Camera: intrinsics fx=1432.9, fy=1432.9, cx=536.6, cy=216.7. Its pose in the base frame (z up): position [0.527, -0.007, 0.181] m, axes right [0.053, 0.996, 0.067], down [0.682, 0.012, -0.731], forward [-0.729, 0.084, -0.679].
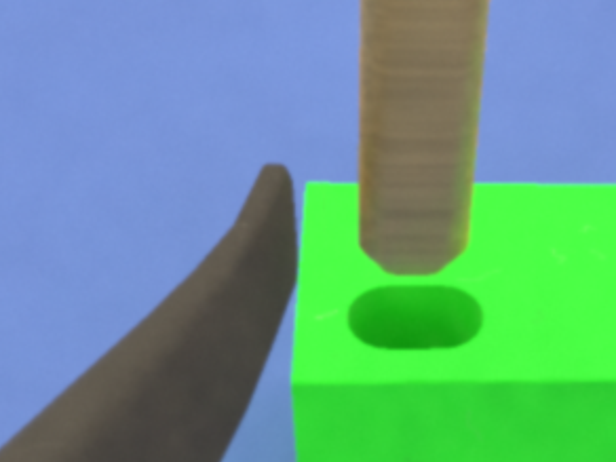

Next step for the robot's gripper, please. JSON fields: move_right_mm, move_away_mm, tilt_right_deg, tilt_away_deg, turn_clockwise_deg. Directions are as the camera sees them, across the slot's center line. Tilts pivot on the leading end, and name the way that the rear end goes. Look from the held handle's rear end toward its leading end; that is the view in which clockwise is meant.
{"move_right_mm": 0.5, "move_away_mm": 6.3, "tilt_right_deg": -2, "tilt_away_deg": 1, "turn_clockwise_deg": 2}
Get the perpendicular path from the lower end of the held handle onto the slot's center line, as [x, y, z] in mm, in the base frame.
[-6.3, 0.5, 0.0]
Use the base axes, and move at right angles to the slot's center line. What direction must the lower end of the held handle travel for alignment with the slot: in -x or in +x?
-x
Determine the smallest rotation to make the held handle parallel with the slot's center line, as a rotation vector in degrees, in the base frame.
[2, -1, 0]
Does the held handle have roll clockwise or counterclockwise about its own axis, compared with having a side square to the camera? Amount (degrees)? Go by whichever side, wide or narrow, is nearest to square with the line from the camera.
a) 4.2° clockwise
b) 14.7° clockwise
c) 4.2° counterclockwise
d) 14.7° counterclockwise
c
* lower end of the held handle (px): (412, 263)
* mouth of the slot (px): (415, 316)
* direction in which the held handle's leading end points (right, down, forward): [-0.09, 0.72, 0.69]
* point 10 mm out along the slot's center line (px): (416, 262)
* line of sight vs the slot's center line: 43.0°
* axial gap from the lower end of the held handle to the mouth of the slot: 16.0 mm
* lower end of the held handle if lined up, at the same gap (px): (416, 227)
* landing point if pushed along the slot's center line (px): (411, 352)
